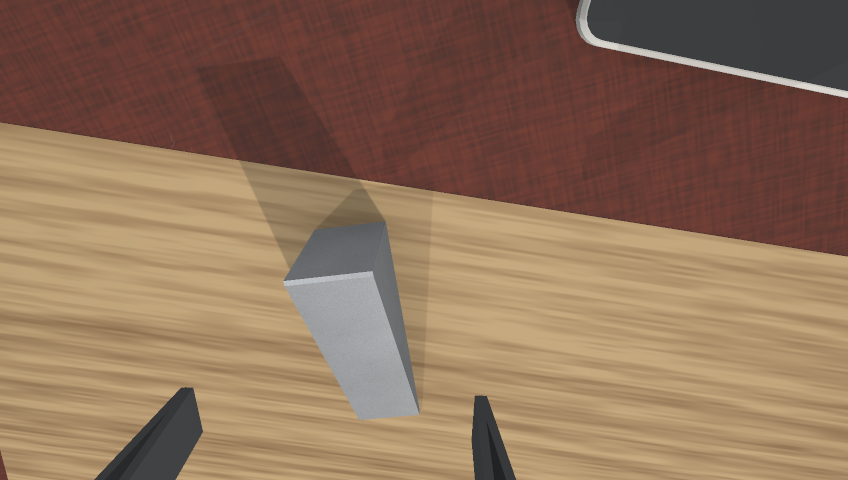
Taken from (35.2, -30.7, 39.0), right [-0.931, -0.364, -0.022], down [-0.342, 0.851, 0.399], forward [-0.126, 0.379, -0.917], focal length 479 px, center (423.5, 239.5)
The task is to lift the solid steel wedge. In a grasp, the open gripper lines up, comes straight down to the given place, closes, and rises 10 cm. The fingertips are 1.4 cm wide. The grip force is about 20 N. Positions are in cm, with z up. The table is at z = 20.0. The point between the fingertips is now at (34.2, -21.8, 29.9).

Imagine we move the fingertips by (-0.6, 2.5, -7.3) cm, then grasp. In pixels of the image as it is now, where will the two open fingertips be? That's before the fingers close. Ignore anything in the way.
(281, 328) and (448, 333)

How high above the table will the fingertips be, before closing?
2.6 cm

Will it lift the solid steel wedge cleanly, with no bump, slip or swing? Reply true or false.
true
